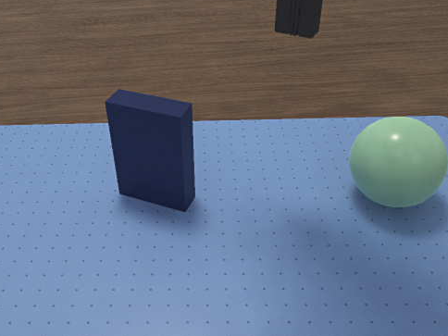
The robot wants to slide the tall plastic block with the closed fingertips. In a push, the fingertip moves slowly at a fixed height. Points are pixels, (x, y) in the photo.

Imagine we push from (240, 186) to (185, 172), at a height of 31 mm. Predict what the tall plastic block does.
It slides along with almost no turn.
